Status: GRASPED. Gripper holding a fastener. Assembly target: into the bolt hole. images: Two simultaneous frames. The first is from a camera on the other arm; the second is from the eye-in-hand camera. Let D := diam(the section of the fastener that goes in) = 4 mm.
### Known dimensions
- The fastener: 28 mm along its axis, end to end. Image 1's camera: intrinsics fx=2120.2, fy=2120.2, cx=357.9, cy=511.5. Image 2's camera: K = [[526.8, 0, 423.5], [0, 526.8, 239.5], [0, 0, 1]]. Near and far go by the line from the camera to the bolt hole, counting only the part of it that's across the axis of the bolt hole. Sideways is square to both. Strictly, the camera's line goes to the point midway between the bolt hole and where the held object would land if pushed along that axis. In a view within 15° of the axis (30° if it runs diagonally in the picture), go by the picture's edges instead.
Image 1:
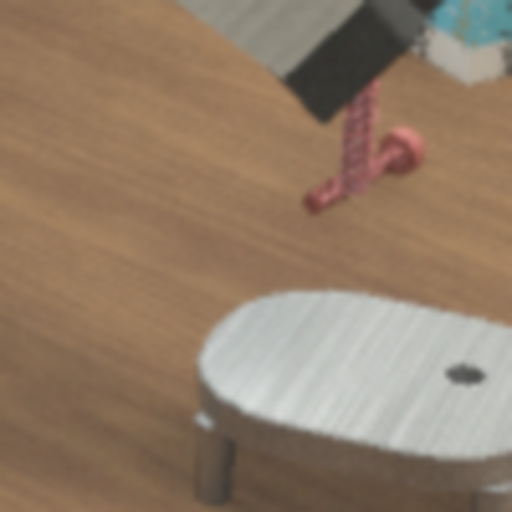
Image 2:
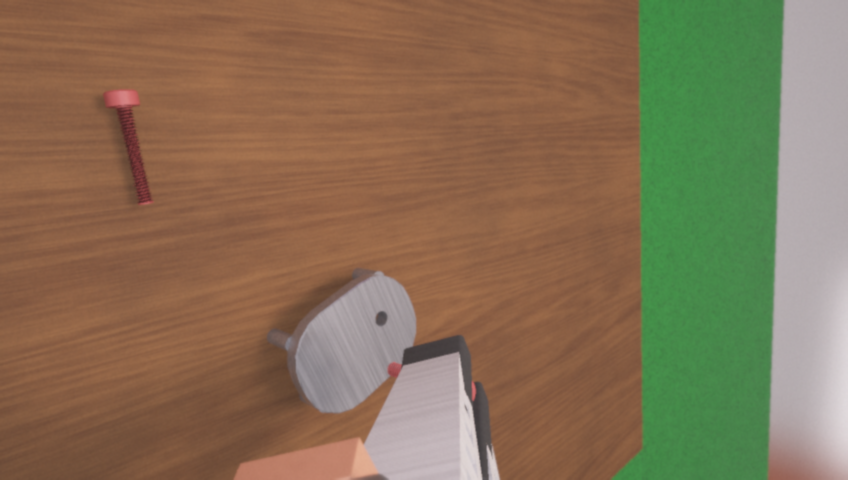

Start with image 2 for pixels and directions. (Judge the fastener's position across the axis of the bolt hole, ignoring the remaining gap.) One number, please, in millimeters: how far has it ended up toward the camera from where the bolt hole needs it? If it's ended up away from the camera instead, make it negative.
+9.8 mm
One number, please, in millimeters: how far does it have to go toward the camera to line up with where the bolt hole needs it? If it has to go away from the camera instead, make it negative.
-9.8 mm
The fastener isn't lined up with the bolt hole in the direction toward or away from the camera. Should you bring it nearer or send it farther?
Farther
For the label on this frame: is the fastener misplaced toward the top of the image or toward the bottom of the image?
Bottom
